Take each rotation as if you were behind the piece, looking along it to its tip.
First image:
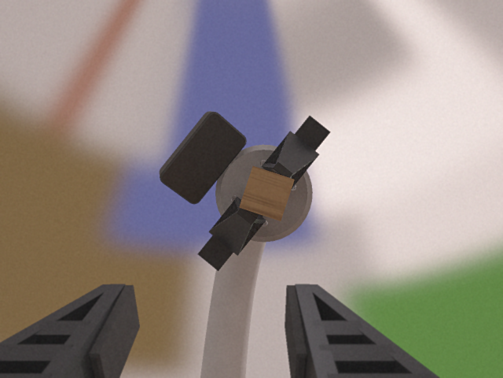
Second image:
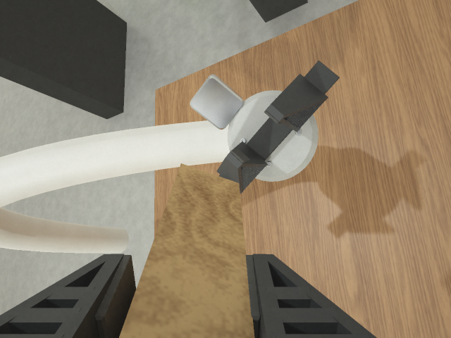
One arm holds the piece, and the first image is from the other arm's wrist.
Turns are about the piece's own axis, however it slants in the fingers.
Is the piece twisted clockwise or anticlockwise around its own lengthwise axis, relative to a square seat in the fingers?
Clockwise
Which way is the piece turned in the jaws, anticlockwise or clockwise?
Clockwise
